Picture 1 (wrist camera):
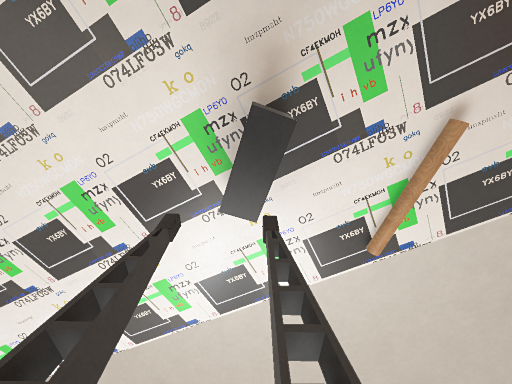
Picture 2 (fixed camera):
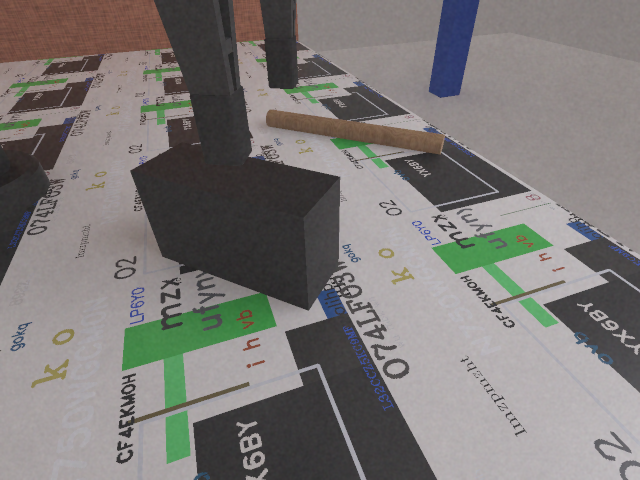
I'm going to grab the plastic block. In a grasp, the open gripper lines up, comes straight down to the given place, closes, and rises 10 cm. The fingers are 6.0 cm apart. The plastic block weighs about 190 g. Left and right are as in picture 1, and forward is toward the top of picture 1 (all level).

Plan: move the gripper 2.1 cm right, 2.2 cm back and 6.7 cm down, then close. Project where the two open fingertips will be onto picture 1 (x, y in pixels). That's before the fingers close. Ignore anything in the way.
(223, 203) and (280, 204)

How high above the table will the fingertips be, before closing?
2.8 cm

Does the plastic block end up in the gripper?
No
